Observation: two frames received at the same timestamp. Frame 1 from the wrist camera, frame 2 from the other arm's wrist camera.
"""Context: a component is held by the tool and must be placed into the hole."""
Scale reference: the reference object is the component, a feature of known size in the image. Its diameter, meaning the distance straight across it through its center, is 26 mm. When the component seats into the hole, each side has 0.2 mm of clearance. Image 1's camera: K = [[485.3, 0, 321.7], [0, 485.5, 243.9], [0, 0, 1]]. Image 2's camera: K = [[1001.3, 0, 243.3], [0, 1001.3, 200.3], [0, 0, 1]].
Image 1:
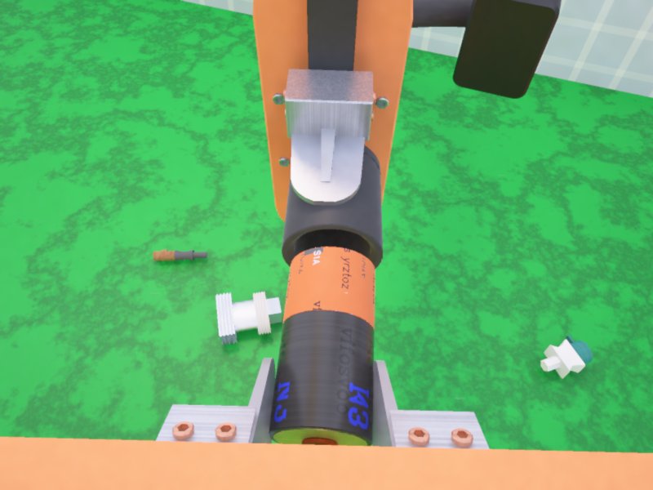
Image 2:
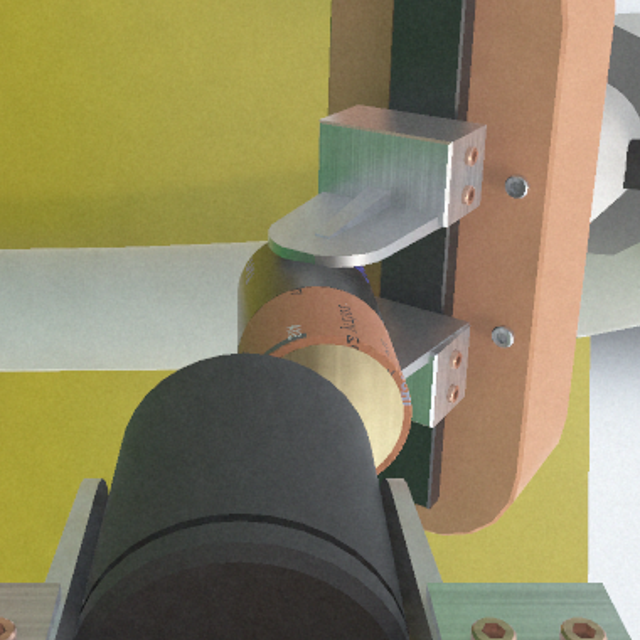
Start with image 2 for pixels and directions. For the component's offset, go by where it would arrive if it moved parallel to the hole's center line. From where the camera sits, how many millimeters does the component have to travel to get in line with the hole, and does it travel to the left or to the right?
11.6 mm, to the left
